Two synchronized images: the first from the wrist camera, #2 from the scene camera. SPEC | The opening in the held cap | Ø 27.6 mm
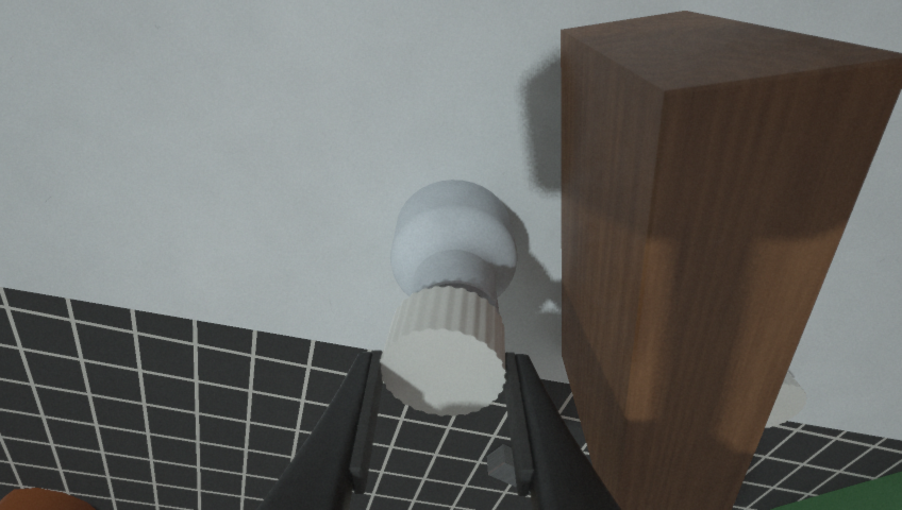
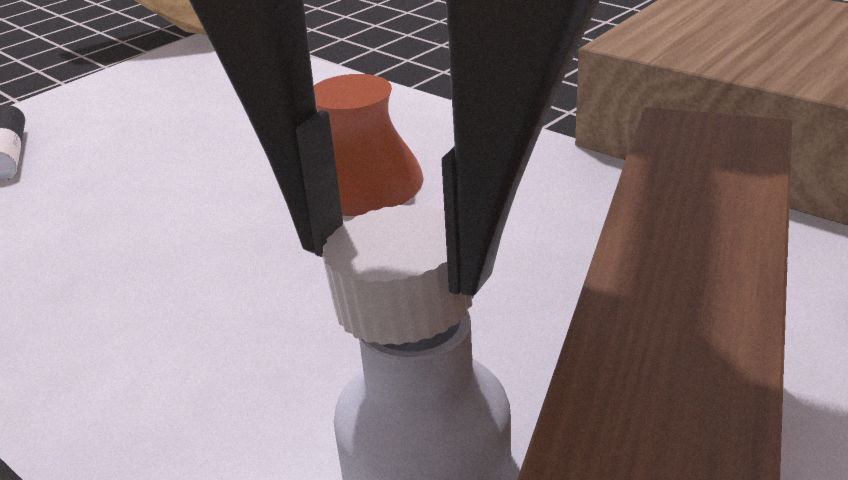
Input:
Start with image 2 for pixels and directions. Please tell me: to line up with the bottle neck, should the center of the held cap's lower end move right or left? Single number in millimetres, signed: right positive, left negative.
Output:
1.7

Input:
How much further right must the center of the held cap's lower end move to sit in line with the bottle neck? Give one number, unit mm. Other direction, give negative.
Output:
1.7

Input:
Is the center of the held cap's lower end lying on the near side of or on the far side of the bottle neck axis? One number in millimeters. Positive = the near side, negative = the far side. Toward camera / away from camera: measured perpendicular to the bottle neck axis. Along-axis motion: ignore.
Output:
-0.8

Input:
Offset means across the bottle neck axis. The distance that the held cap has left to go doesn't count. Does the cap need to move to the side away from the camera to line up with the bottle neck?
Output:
No

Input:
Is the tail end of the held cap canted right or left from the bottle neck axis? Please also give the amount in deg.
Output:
4° left

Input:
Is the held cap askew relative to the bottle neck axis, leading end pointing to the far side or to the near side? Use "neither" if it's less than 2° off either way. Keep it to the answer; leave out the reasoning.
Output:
Near side

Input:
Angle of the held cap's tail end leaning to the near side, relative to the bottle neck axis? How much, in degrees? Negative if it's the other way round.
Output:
-3
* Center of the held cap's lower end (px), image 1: x=447, y=330
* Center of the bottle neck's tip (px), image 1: x=454, y=317
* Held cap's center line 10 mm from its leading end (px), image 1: x=444, y=357
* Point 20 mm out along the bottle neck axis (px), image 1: x=455, y=369
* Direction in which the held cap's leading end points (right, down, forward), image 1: [0.09, -0.55, 0.83]
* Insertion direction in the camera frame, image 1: [0.00, -0.55, 0.84]
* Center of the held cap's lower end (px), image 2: x=404, y=301
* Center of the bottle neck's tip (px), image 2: x=414, y=321
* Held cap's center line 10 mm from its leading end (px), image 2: x=398, y=264
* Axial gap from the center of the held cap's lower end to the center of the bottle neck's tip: 5.4 mm
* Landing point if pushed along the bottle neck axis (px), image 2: x=406, y=319
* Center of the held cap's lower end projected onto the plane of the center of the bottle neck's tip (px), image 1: x=448, y=318

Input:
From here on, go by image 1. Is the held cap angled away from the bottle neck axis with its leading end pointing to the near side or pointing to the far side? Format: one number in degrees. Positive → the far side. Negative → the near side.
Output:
0
